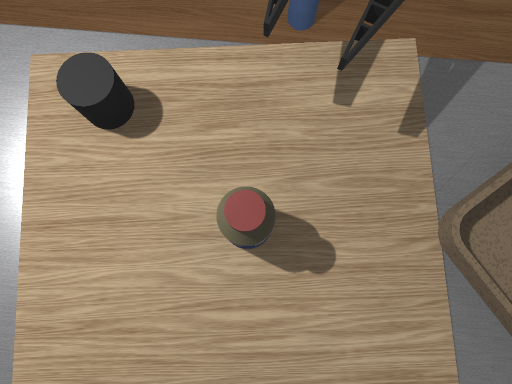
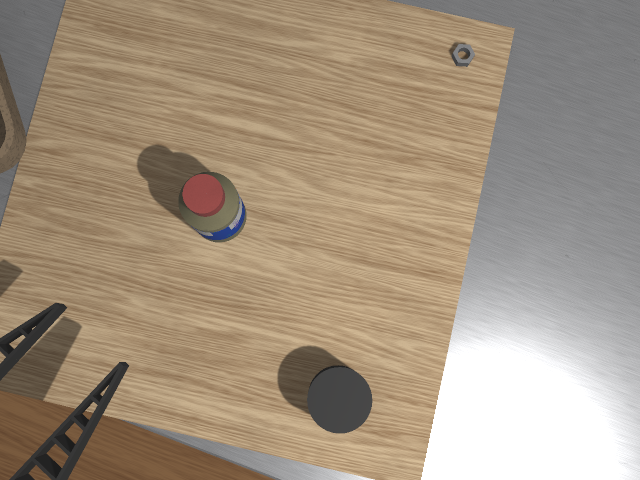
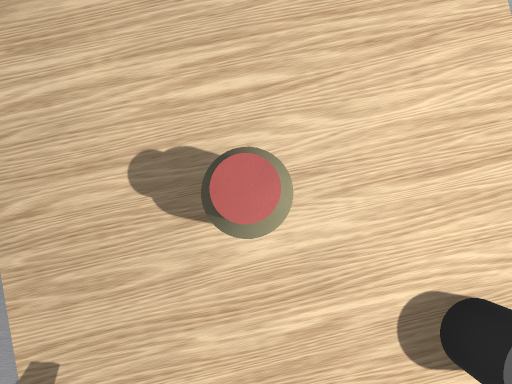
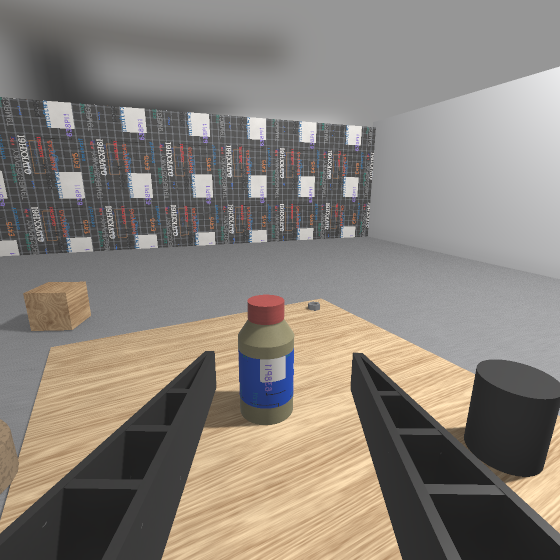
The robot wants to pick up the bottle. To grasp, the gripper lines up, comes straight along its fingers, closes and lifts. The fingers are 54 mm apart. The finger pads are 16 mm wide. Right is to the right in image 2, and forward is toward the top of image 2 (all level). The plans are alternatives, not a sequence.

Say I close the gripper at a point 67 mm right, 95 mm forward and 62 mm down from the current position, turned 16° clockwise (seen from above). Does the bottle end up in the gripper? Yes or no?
Yes

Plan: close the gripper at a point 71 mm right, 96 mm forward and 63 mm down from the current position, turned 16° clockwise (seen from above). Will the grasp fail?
No

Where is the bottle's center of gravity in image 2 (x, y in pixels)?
(212, 206)

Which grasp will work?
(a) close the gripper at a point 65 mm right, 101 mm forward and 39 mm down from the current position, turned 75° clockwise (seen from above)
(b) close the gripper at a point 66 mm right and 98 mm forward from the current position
(a)

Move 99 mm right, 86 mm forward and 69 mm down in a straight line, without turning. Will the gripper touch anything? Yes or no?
Yes
